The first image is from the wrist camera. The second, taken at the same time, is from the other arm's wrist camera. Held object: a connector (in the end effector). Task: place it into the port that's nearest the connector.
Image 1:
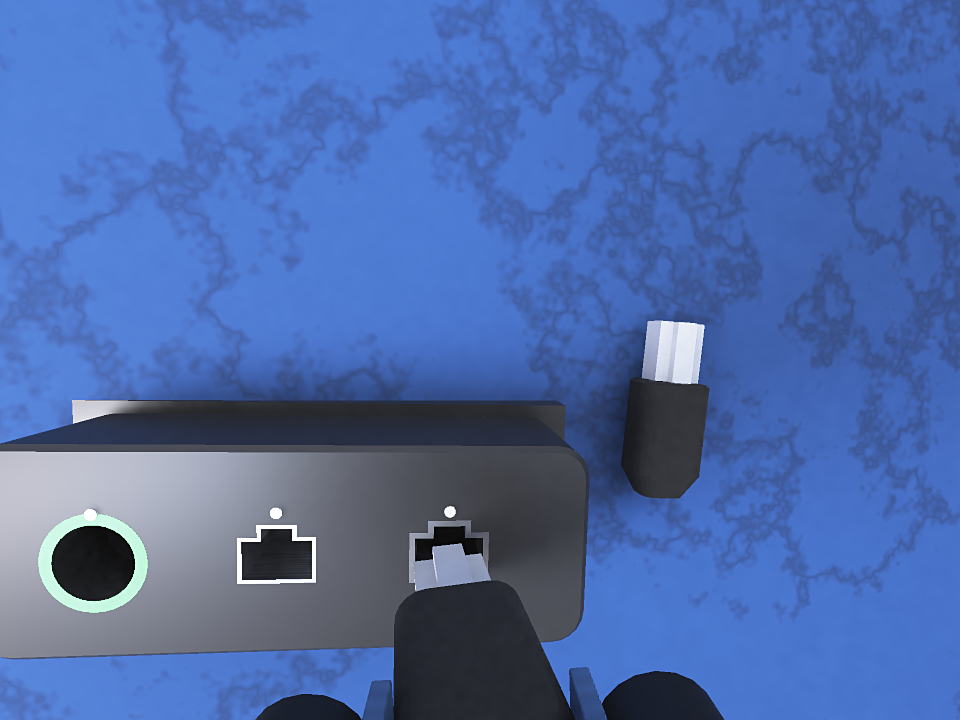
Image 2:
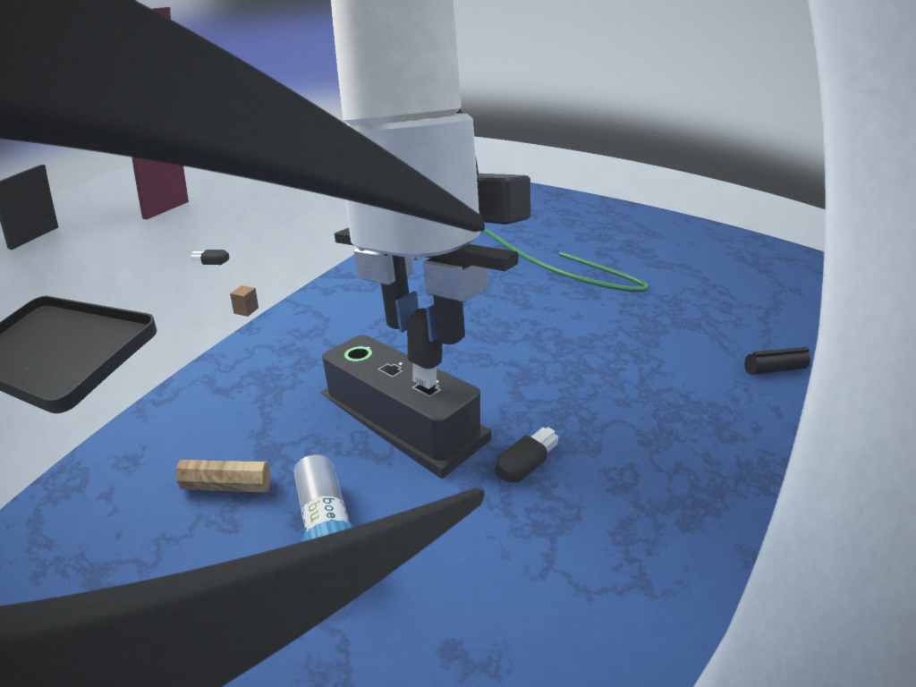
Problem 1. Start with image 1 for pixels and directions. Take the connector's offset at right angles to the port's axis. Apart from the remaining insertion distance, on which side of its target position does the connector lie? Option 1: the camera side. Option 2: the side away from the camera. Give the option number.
2
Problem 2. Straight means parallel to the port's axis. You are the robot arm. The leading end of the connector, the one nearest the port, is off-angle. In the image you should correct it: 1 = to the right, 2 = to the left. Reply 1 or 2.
1
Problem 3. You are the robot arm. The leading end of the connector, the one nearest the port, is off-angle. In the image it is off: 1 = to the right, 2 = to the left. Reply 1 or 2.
2
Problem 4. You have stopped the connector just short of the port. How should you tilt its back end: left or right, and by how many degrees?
Left, 4°
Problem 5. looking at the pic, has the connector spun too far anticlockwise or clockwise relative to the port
anticlockwise
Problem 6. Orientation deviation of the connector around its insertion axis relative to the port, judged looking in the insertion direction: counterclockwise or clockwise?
counterclockwise
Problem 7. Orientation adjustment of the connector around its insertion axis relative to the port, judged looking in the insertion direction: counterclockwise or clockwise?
clockwise
